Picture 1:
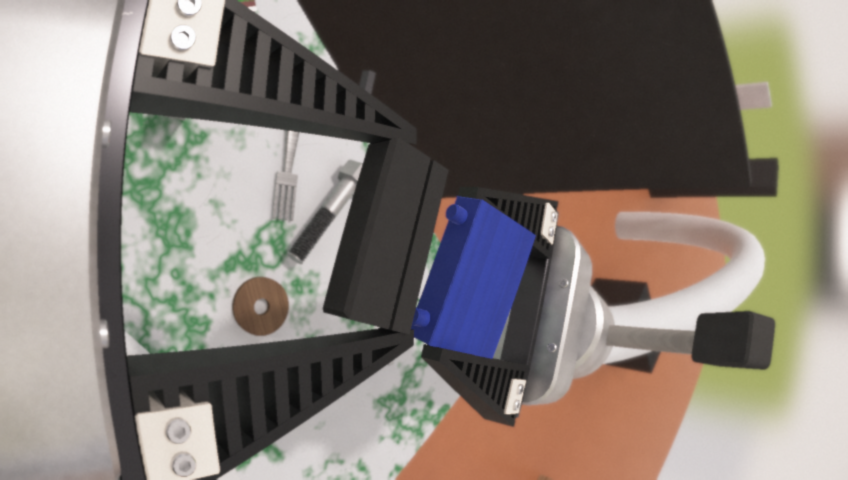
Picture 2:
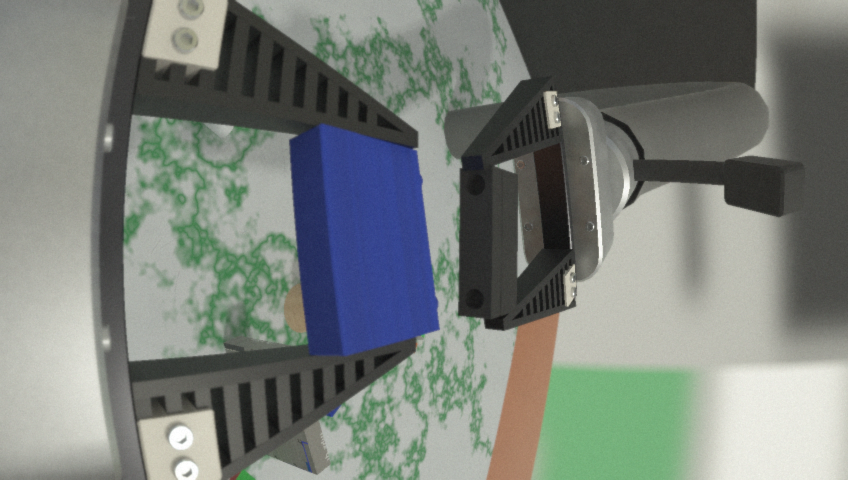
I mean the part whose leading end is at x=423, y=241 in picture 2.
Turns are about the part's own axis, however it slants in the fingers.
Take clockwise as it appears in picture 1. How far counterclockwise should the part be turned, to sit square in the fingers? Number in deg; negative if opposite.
9
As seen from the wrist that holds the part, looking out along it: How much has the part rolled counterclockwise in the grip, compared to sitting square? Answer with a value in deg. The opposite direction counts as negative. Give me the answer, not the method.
9
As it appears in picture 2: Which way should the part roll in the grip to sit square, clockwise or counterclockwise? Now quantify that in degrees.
Clockwise, 9 deg
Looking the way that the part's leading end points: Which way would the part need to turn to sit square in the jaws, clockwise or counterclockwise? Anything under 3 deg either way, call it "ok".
Clockwise
